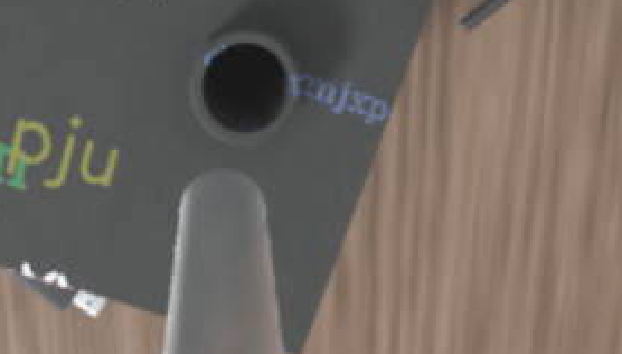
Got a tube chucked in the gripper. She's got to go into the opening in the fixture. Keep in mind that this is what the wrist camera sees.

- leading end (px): (223, 211)
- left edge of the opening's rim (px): (201, 88)
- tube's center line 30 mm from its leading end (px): (223, 300)
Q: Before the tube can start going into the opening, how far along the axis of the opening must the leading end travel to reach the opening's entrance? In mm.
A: Unclear from nearly end-on: about 11 to 27 mm. A side view would settle it.
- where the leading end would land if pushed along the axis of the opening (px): (222, 178)
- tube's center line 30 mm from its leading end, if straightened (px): (223, 300)
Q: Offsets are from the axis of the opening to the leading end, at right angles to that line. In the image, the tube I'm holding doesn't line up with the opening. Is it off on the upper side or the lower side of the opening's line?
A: lower
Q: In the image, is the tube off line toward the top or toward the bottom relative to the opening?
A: Toward the bottom
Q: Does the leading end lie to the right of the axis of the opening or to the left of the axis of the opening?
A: left
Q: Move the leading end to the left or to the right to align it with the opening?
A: right
